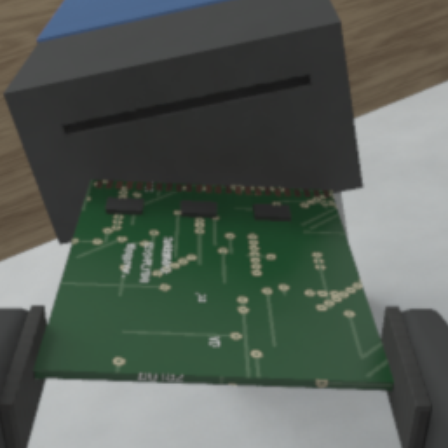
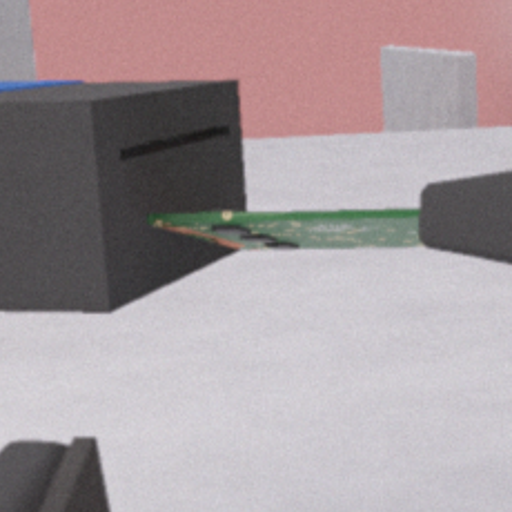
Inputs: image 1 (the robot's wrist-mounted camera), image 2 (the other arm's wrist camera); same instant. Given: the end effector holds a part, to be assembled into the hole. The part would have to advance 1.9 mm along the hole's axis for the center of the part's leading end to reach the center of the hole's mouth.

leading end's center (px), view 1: (211, 187)
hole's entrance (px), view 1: (184, 105)
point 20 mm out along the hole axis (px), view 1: (180, 147)
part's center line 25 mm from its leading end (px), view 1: (212, 248)
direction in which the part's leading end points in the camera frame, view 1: [-0.01, -0.49, 0.87]
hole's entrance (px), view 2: (180, 141)
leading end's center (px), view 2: (200, 234)
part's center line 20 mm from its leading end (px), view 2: (301, 232)
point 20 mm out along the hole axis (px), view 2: (282, 140)
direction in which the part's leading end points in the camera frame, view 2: [-0.99, 0.01, 0.16]
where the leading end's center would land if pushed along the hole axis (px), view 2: (190, 234)
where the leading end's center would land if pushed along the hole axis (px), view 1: (211, 183)

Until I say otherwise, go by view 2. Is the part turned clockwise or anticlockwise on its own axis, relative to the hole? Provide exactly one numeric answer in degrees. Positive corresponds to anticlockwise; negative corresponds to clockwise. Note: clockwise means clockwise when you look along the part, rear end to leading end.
-15

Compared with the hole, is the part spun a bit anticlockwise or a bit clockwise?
clockwise

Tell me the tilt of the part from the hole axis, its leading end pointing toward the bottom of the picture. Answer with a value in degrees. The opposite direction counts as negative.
1

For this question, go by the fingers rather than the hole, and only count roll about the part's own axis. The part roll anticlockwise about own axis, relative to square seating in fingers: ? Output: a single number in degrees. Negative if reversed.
-3

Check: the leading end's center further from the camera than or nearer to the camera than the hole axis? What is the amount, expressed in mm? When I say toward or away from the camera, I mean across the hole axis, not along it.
further, 4 mm

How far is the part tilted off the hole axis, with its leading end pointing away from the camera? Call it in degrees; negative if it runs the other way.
-1

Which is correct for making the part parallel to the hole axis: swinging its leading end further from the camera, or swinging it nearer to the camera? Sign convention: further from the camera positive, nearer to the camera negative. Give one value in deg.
1

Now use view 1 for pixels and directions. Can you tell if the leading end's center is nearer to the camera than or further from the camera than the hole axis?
further

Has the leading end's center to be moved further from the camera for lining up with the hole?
no
